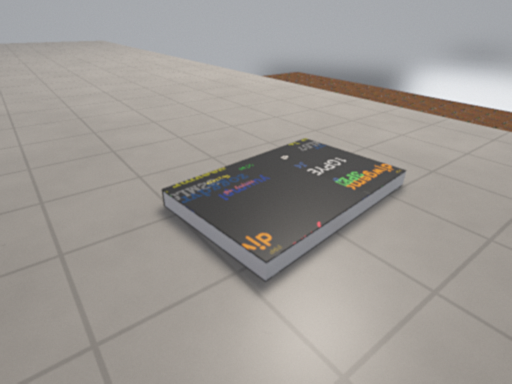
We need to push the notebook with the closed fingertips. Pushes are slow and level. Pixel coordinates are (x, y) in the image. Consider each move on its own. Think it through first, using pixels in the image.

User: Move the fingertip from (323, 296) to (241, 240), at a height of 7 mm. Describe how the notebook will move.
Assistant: Center of mass: (291, 186)
Looking along the push, its line passes 60 mm left of the center of mass.
Pushing on the left turns it clockwise.
Answer: It slides, and turns clockwise by about 15° (seen from above).

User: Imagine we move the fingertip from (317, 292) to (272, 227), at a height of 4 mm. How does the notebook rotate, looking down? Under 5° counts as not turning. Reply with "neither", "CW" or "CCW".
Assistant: Center of mass: (291, 186)
Looking along the push, its line passes 27 mm left of the center of mass.
Pushing on the left turns it clockwise.
Answer: CW

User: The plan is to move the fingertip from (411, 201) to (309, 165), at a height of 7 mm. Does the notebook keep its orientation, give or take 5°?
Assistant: Center of mass: (291, 186)
Looking along the push, its line passes 32 mm right of the center of mass.
Pushing on the right turns it counterclockwise.
Answer: No.

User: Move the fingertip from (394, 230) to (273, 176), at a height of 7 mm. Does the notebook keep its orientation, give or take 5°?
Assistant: Center of mass: (291, 186)
Looking along the push, its line passes 1 mm right of the center of mass.
That leaves almost no lever to turn it.
Answer: Yes

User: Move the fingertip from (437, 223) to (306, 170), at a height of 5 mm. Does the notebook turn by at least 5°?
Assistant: Center of mass: (291, 186)
Looking along the push, its line passes 26 mm right of the center of mass.
Pushing on the right turns it counterclockwise.
Answer: Yes

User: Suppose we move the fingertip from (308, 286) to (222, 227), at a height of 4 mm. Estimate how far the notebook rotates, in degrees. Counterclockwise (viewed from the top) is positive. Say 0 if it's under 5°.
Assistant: Center of mass: (291, 186)
Looking along the push, its line passes 58 mm left of the center of mass.
Pushing on the left turns it clockwise.
Answer: -25
